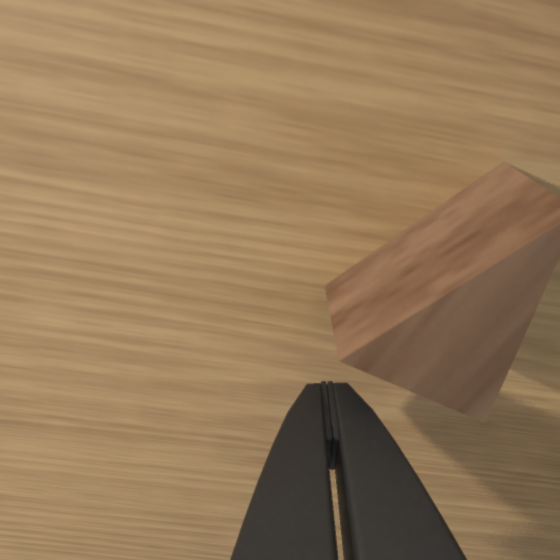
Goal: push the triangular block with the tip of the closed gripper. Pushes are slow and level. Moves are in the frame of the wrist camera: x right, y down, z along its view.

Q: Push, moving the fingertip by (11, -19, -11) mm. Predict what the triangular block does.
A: It slides, and turns clockwise by about 25° (seen from above).

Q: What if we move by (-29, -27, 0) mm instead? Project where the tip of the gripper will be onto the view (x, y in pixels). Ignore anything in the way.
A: (200, 283)

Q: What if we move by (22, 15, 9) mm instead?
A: (407, 446)
